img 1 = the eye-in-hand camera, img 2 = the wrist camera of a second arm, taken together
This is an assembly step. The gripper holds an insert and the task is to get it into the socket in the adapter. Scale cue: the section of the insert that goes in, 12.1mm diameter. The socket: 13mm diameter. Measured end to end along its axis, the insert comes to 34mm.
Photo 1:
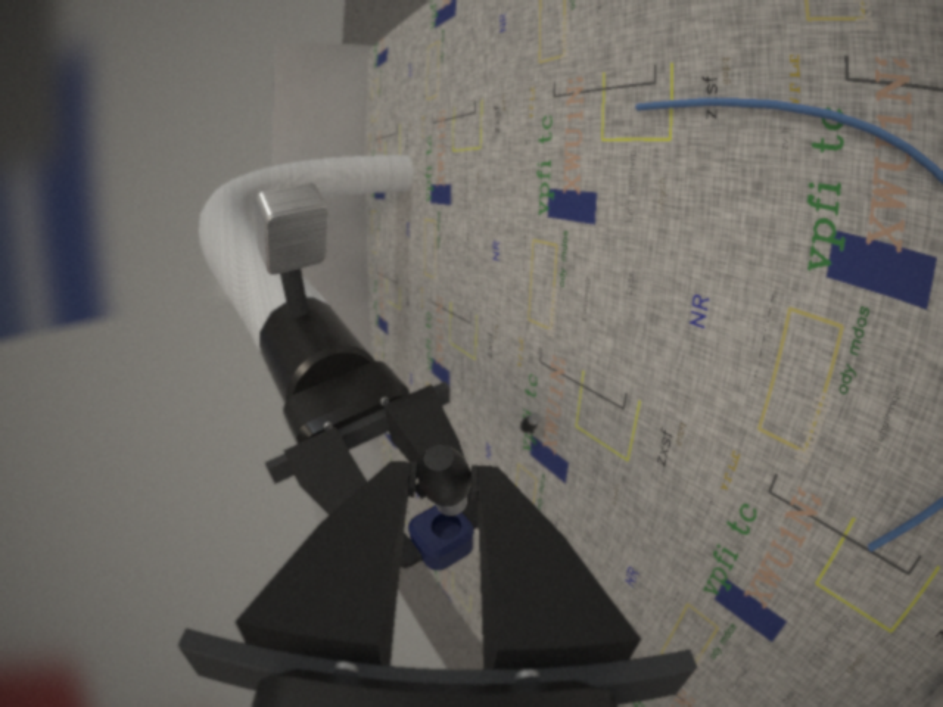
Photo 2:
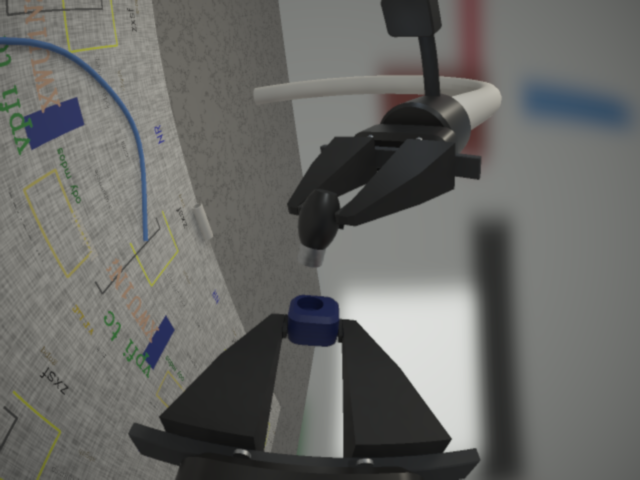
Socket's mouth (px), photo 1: [446, 525]
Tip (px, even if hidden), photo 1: [451, 501]
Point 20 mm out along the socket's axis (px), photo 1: [444, 500]
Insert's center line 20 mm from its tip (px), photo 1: [444, 477]
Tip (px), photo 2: [309, 262]
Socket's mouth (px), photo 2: [310, 303]
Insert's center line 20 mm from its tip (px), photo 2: [319, 221]
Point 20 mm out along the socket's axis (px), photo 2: [312, 266]
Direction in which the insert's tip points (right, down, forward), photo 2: [-0.23, 0.93, 0.27]
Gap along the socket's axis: 20.7 mm
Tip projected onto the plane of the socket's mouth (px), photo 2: [307, 300]
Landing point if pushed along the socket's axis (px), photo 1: [453, 528]

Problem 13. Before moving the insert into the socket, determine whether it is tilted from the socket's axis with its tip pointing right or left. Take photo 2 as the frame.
Left

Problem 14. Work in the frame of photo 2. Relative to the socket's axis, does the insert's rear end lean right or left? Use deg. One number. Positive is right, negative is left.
8.5

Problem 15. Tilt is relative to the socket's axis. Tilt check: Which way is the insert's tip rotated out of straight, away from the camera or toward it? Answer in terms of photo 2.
The tip is rotated 2.8° toward the camera.

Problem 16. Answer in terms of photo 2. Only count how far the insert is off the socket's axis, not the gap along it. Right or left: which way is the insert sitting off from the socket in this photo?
left

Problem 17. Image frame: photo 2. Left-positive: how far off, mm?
1.7 mm

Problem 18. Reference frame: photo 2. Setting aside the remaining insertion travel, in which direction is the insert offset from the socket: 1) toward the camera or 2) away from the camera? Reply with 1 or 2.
2

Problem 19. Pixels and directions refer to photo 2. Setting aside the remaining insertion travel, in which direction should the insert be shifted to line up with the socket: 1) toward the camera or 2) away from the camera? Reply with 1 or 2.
1
